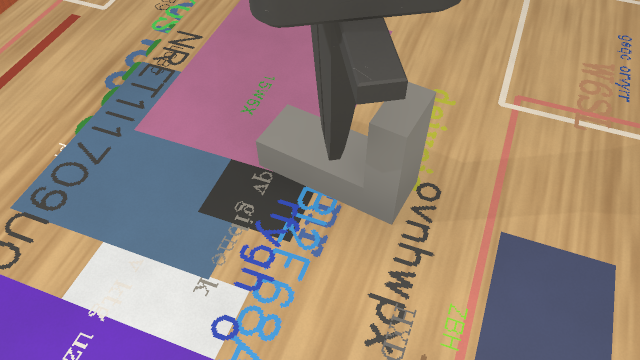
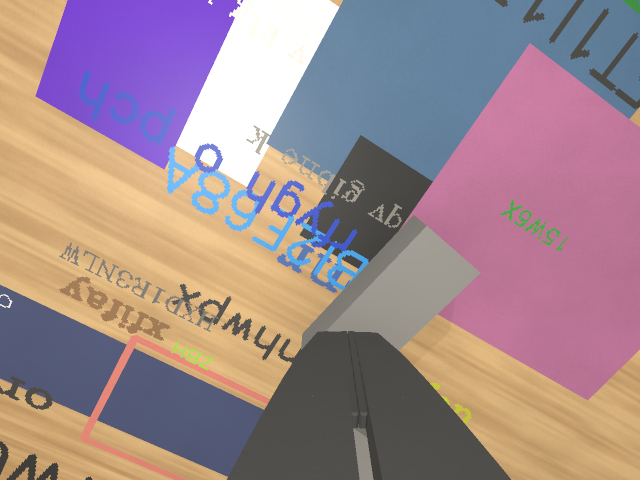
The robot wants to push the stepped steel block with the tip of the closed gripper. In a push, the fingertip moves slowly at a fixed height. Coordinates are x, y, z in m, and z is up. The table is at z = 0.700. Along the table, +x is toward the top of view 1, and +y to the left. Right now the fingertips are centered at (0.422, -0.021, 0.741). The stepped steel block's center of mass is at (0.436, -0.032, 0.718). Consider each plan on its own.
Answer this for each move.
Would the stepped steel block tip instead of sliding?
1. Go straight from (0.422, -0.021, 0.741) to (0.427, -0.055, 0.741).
No
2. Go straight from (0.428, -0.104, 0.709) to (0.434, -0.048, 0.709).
No
